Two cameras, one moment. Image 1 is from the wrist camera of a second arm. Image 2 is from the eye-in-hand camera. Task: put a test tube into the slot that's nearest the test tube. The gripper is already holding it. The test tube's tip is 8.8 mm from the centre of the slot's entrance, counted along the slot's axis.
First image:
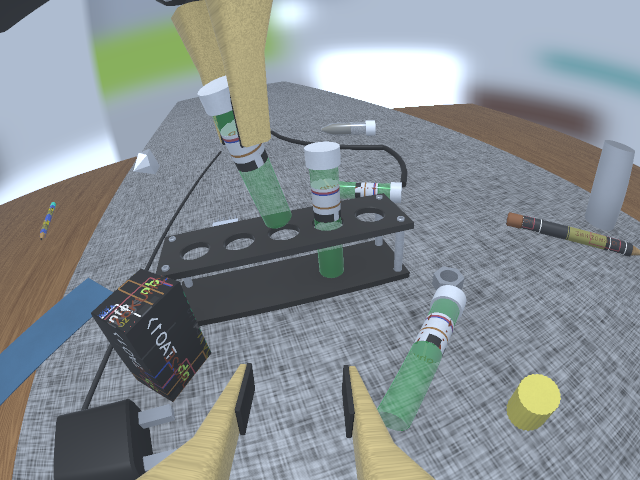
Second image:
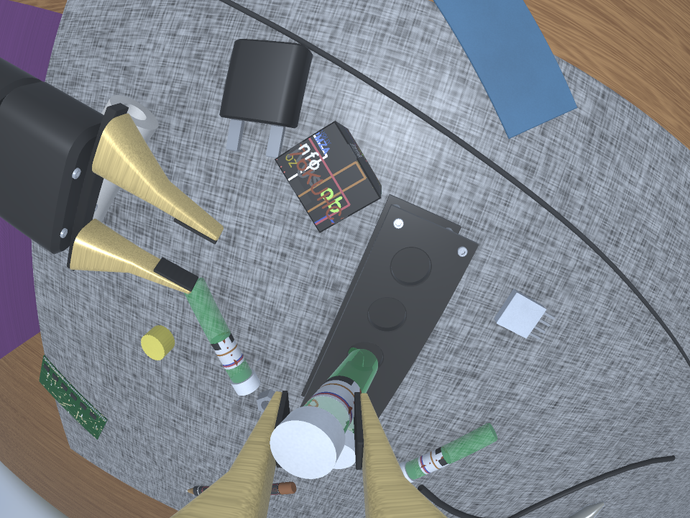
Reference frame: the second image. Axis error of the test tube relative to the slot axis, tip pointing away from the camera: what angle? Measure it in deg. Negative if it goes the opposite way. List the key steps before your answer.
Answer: Tip at (362, 363)
50 mm back along its center line: (332, 408)
If it were straight, that would be at (352, 446)
The difference has a component of 29.1 px closer to the camera
At about 2.07 px/mm, that's 29.1 / 2.07 = 14.1 mm
Its rear end leans asin(14.1 / 50) = 16° that way, so its tip points farther from the camera
Final answer: +16
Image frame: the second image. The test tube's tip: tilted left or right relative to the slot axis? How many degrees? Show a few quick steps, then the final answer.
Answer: Tip at (362, 363)
50 mm back along its center line: (332, 408)
If it were straight, that would be at (352, 446)
The difference has a component of 24.2 px left
At about 3.08 px/mm, that's 24.2 / 3.08 = 7.9 mm
Its rear end leans asin(7.9 / 50) = 9° that way, so its tip points right
Final answer: 9 degrees right
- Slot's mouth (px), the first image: (283, 231)
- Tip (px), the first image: (278, 218)
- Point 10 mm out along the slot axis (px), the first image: (281, 214)
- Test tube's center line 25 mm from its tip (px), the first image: (262, 183)
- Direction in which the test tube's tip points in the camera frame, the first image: [0.23, 0.63, 0.74]
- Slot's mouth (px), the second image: (365, 357)
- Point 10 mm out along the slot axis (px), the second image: (363, 369)
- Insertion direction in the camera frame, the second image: [0.10, -0.30, 0.95]
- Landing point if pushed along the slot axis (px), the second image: (363, 353)
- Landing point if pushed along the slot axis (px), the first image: (280, 233)
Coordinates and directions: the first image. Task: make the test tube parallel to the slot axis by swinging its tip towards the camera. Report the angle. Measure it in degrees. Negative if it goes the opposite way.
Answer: +15
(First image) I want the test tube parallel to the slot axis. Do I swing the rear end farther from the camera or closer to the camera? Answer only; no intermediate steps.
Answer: Farther
